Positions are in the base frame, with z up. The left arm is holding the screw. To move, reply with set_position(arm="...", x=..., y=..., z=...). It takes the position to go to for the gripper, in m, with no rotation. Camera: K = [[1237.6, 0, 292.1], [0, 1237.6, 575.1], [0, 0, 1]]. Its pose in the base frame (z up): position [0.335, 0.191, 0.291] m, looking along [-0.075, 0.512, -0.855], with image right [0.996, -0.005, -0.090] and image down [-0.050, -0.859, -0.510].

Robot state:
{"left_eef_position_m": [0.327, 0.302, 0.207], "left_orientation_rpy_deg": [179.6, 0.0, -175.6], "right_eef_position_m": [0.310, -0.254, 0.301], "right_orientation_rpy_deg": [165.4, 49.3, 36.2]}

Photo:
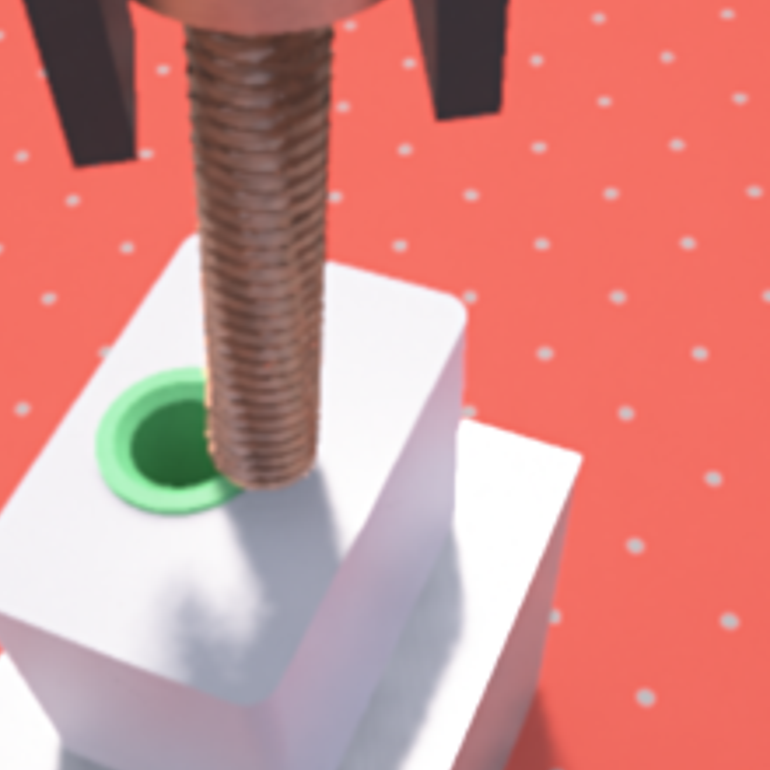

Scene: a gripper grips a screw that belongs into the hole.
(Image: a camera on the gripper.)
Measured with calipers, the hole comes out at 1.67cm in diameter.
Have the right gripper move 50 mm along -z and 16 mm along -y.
set_position(arm="right", x=0.310, y=-0.270, z=0.251)

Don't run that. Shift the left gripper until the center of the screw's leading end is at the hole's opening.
set_position(arm="left", x=0.314, y=0.307, z=0.206)

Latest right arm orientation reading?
[165.4, 49.3, 36.2]
